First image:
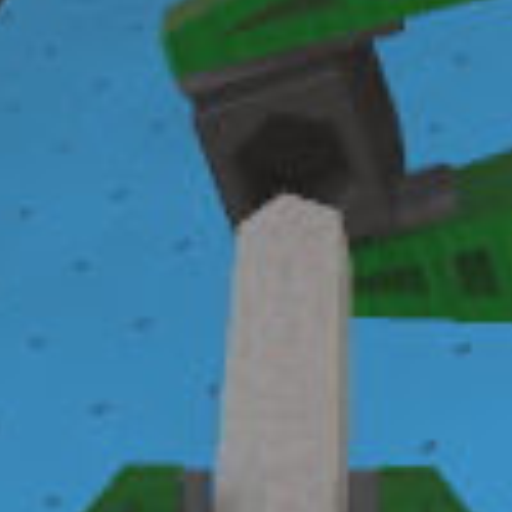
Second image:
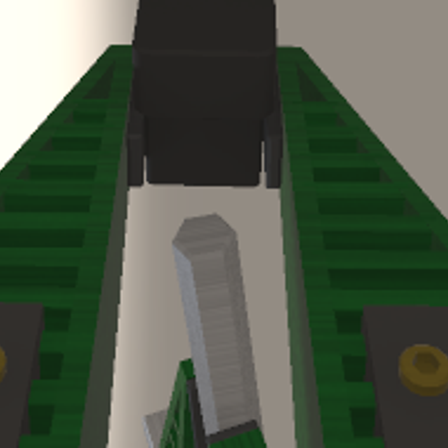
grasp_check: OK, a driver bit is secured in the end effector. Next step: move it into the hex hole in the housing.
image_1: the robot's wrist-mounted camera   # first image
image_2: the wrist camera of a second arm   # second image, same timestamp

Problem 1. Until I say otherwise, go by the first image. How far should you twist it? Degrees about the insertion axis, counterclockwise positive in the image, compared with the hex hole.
+8.1
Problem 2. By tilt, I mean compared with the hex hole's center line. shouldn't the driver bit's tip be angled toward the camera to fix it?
no
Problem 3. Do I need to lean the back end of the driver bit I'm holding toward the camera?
Yes.
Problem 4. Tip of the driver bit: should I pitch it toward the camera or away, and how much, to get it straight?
Away, 7.4°
